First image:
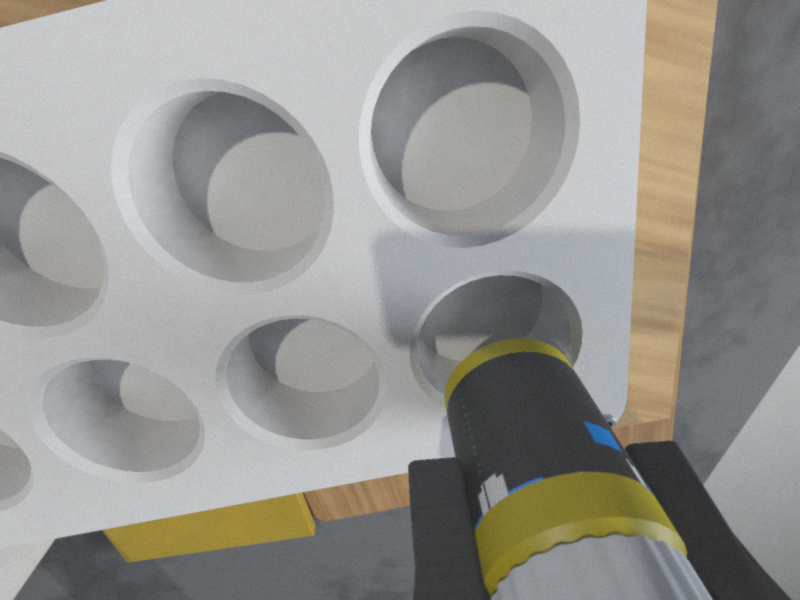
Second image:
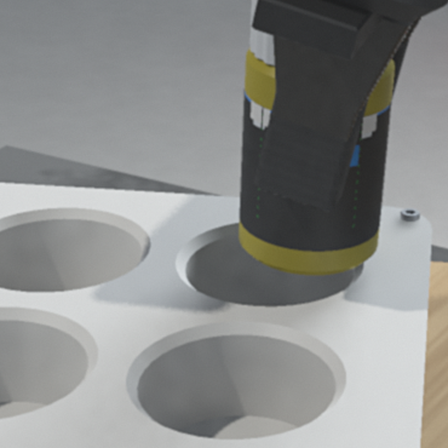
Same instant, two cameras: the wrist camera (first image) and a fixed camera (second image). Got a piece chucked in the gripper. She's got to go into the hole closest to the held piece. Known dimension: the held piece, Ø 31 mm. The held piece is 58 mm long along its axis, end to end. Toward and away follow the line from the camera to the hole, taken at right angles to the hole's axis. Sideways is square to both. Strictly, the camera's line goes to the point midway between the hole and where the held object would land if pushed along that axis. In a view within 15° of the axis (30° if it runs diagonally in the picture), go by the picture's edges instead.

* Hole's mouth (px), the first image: (495, 350)
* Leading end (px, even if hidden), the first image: (506, 386)
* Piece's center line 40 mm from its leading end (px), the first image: (572, 553)
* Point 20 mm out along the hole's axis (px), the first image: (520, 406)
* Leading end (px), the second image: (308, 246)
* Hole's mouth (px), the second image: (270, 260)
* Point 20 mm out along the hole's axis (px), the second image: (270, 179)
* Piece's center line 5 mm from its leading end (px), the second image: (309, 226)
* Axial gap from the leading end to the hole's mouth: 0.38 cm
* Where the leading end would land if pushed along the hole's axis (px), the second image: (307, 261)
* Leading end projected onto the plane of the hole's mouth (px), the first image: (502, 376)

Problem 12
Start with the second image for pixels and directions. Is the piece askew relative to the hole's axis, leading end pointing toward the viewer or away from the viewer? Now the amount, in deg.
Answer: Away, 0.6°

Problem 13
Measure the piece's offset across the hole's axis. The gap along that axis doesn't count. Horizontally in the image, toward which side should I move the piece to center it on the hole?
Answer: The left.

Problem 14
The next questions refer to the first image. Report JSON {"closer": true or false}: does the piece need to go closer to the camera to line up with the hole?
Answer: {"closer": true}

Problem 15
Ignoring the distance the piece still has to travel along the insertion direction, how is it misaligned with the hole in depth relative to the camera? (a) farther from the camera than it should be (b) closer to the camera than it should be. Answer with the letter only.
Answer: a
